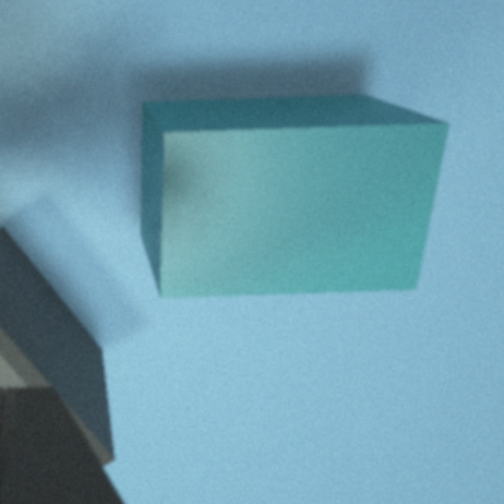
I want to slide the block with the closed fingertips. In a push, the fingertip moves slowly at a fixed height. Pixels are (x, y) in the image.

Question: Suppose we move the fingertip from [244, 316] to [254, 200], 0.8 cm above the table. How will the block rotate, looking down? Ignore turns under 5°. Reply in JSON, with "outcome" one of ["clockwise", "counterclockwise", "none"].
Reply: {"outcome": "none"}
